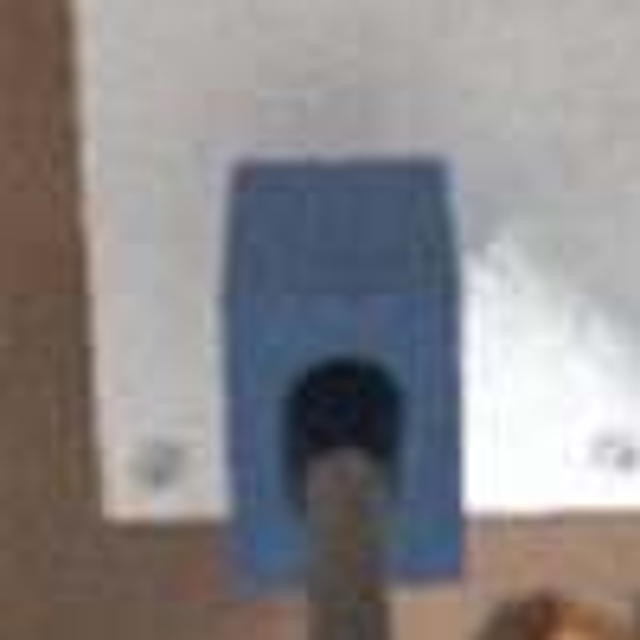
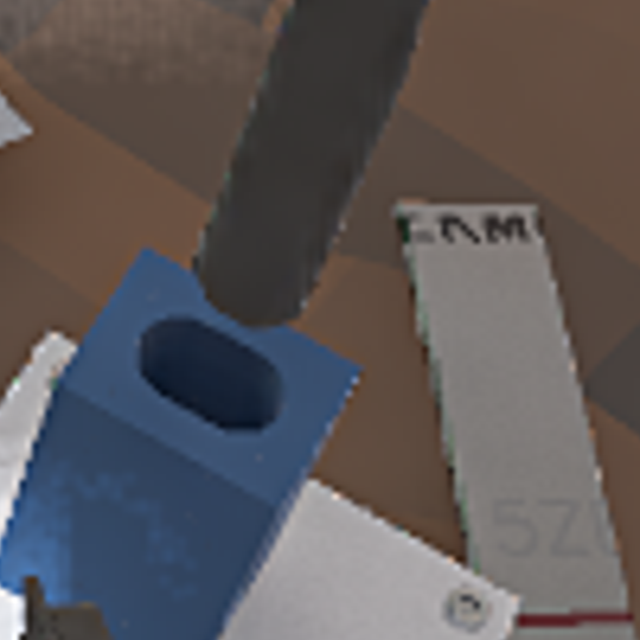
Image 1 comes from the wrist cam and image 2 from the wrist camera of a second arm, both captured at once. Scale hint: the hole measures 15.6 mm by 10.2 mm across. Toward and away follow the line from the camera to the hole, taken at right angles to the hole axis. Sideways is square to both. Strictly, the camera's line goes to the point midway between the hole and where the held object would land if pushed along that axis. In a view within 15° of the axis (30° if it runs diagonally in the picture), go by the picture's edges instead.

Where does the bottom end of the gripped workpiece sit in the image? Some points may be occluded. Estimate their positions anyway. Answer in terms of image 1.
(346, 503)
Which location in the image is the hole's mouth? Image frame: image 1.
(345, 447)
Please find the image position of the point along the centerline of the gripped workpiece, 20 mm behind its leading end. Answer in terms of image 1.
(349, 608)
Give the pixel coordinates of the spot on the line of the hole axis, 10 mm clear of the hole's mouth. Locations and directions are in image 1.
(346, 493)
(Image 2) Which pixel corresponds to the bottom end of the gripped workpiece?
(239, 306)
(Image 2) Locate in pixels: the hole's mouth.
(211, 374)
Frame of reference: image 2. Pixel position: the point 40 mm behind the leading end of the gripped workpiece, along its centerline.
(348, 37)
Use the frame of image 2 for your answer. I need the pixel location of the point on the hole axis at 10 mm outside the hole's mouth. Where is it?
(235, 317)
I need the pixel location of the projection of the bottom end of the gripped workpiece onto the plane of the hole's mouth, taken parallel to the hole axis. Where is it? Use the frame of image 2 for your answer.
(211, 374)
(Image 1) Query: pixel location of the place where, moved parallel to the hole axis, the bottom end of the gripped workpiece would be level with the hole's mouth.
(345, 447)
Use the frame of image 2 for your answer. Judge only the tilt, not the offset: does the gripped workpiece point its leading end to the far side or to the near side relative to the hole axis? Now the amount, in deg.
0 deg
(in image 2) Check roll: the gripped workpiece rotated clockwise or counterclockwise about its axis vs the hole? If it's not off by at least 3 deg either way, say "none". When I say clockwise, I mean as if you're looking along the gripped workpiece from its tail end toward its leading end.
none
